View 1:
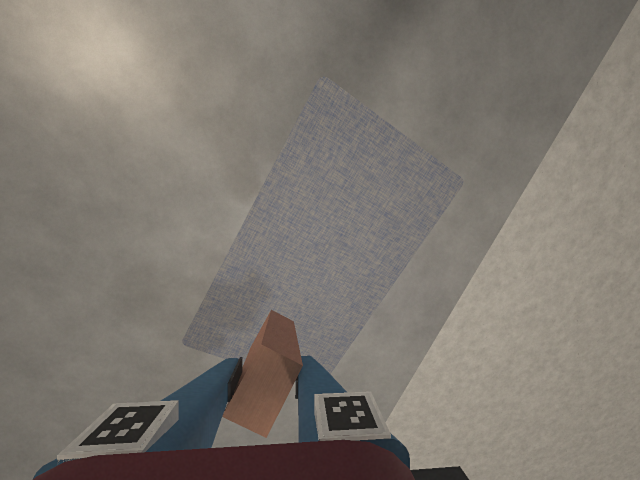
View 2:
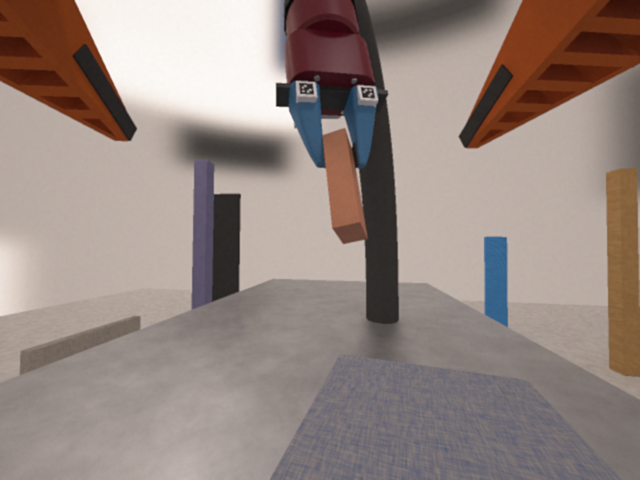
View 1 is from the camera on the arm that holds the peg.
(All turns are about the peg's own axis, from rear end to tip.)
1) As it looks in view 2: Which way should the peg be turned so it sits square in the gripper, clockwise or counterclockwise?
Clockwise

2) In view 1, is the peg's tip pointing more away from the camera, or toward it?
Away

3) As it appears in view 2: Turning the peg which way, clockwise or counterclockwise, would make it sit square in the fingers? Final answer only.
Clockwise

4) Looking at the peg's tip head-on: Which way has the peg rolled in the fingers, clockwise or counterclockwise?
Counterclockwise
